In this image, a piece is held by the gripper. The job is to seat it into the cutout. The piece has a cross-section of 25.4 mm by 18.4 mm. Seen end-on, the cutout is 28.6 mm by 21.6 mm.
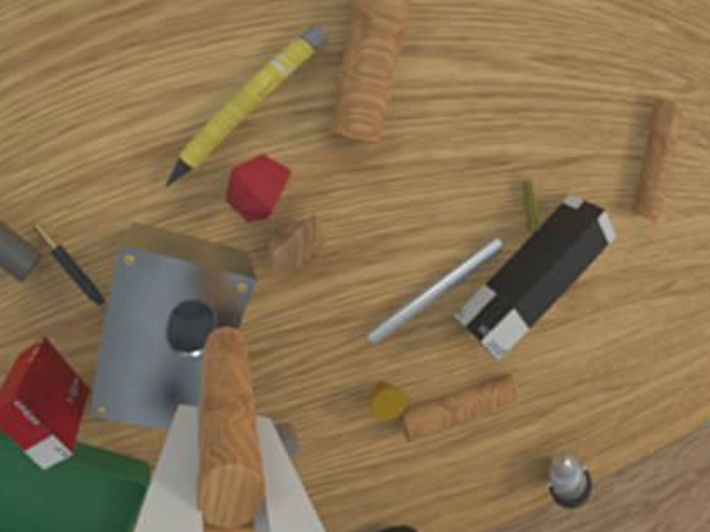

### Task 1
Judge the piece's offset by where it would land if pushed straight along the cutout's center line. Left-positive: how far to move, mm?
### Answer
15.1 mm
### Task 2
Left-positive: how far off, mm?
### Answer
-15.1 mm
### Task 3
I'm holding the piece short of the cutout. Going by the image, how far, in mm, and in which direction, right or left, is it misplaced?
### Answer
15.1 mm, right
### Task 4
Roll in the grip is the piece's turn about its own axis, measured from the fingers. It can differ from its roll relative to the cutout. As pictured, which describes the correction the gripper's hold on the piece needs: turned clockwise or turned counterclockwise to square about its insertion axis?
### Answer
It needs to be turned clockwise.
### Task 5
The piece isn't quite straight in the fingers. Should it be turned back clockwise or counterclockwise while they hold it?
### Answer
It should be turned back clockwise, 4 degrees.
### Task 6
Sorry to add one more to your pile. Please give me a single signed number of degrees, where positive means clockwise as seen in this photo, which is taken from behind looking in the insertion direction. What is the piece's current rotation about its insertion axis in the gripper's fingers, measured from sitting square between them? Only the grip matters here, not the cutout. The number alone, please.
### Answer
-4
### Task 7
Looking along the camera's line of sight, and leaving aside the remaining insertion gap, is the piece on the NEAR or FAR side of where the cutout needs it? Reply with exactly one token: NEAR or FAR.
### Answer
FAR
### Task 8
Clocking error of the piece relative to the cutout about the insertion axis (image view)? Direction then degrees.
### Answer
CCW 6 deg
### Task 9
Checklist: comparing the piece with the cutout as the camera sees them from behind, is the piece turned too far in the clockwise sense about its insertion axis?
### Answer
No
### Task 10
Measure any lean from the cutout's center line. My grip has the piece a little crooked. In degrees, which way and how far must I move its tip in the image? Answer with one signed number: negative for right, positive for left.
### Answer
3°
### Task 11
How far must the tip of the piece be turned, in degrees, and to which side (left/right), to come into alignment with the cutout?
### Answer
3 degrees, left
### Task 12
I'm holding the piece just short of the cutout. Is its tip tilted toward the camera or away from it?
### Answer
Away from the camera.
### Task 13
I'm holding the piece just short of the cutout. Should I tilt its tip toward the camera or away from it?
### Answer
Toward the camera.
